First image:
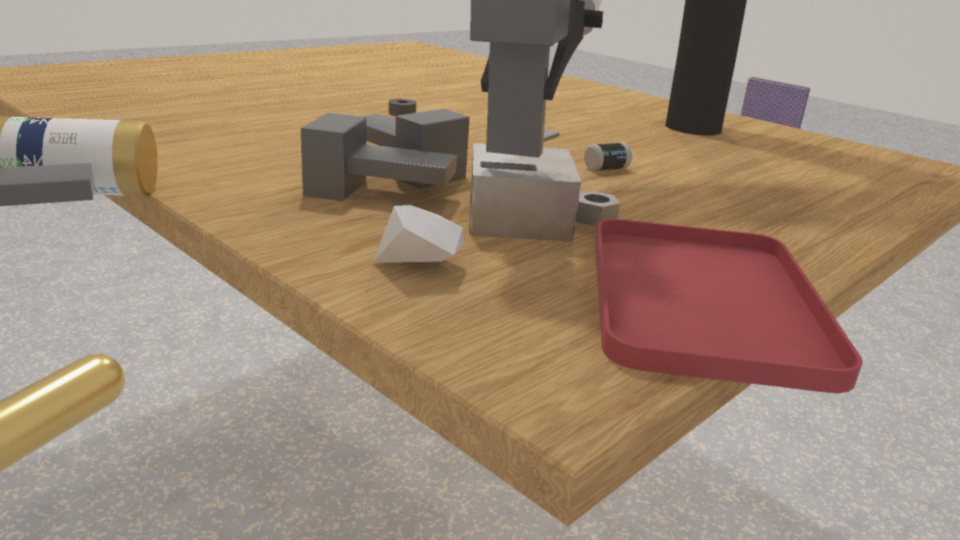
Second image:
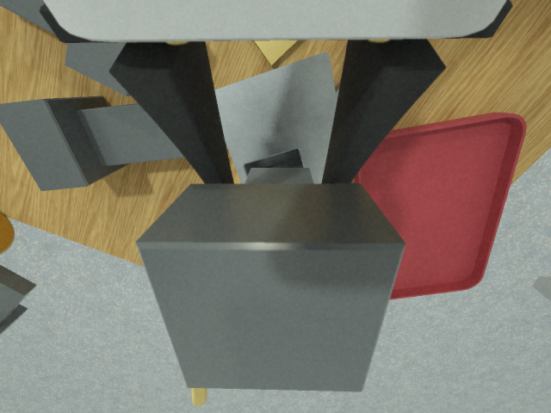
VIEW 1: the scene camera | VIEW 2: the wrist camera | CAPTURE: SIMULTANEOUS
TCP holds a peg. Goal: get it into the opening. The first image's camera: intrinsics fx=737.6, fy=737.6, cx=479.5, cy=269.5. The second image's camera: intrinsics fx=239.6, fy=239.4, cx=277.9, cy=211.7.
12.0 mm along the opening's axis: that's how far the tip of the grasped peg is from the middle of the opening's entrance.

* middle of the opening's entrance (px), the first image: (508, 166)
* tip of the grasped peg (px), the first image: (514, 152)
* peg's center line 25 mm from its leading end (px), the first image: (516, 117)
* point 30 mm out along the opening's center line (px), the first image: (512, 125)
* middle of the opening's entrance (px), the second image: (273, 167)
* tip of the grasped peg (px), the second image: (280, 178)
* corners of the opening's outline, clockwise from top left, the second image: (243, 165), (298, 148), (303, 169), (250, 184)
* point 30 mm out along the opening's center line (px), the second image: (273, 182)
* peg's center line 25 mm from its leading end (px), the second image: (279, 193)
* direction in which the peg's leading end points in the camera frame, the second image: [0.03, -0.47, 0.88]
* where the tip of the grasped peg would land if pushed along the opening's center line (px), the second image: (279, 172)
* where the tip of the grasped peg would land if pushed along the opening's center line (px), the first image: (512, 168)
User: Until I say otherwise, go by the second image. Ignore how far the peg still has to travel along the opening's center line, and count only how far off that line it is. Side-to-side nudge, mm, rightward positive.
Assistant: -4 mm
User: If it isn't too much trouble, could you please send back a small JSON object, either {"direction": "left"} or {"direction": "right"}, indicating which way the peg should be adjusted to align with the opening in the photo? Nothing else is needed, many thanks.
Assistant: {"direction": "left"}
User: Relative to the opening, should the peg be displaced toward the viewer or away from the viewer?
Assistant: Toward the viewer
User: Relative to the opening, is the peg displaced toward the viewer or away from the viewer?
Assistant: Away from the viewer
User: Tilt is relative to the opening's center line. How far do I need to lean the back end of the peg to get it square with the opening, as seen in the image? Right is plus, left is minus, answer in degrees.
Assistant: 2°
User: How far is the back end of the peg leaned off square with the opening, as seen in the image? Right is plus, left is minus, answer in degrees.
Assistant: -2°
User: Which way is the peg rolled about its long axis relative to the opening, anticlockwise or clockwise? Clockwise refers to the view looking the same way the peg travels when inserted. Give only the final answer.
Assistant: clockwise
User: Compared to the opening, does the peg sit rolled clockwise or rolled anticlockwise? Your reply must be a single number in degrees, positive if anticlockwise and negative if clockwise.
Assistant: -16
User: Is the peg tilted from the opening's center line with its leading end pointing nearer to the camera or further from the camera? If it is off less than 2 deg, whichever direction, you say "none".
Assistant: none
